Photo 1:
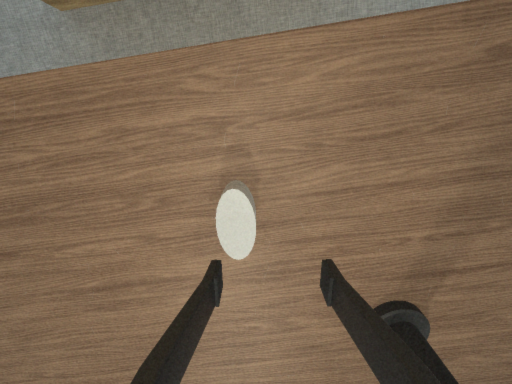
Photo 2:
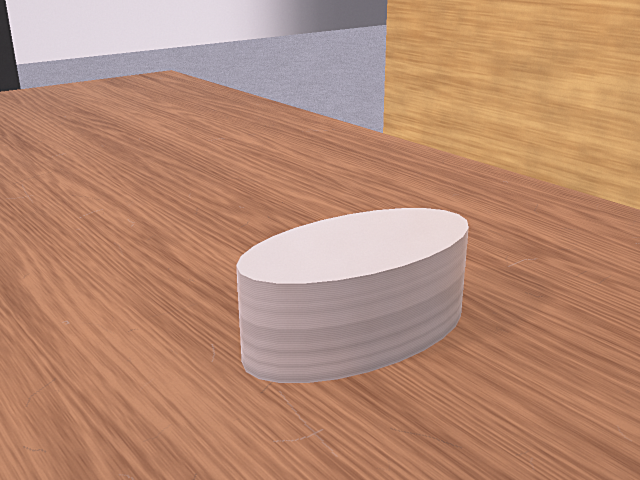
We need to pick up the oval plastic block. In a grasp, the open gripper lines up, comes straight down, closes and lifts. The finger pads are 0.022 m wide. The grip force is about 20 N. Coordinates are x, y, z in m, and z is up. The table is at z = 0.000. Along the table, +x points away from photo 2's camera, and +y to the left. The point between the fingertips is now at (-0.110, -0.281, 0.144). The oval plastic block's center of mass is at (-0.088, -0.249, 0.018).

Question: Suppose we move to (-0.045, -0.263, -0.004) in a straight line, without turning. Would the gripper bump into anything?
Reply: Yes.
